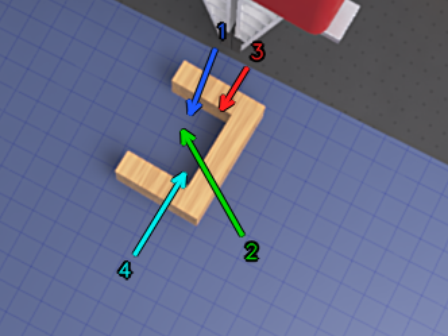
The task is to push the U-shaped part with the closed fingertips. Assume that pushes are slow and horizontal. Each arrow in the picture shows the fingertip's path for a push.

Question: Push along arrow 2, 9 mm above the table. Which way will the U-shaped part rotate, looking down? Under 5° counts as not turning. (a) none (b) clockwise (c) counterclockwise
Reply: b
